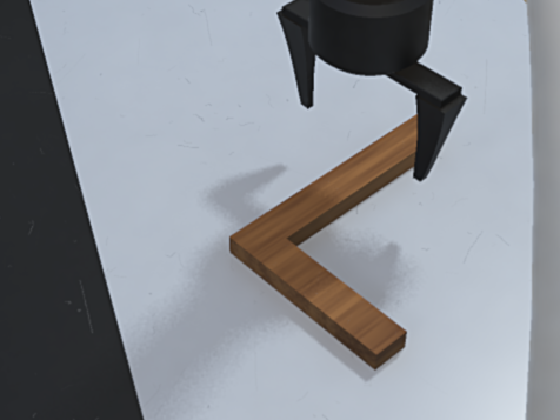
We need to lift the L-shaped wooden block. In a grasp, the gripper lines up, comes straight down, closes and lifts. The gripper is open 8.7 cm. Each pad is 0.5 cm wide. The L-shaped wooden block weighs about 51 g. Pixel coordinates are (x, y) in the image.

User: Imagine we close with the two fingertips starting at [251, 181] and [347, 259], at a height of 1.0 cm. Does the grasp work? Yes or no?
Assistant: Yes
